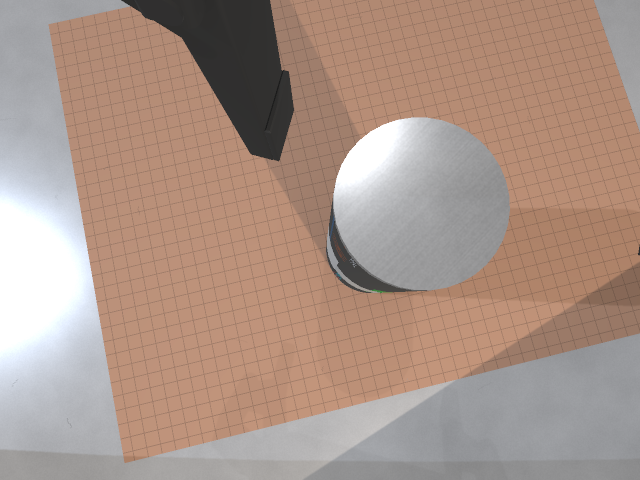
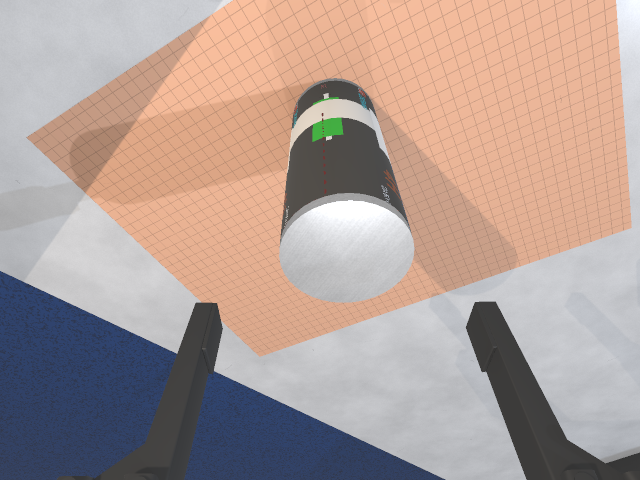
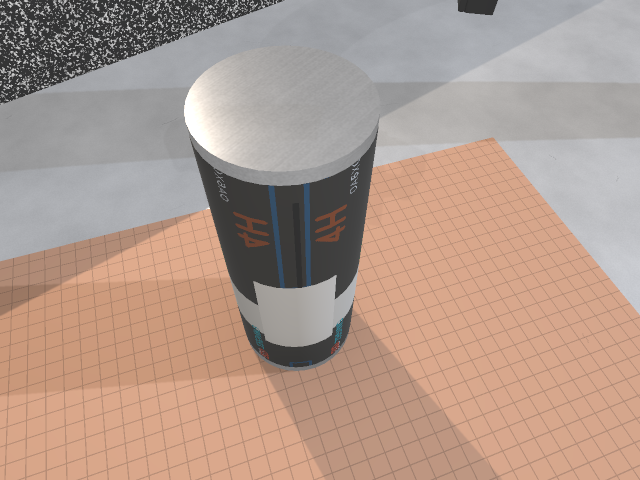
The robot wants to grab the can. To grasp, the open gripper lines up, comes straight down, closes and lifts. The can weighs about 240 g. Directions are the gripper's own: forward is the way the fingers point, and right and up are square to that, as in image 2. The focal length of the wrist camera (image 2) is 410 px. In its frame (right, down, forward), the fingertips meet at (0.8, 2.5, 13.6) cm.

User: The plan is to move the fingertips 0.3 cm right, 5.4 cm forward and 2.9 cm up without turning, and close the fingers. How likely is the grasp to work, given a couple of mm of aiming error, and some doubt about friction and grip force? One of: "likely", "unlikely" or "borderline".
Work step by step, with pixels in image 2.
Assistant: Open fingertips: (241, 160) and (453, 160)
Their height above the table: 11.1 cm
Way in: clear.
The fingers overlap it by 2.3 cm from their tips.
They only catch its edge, so the first finger pushes it aside.
Answer: unlikely
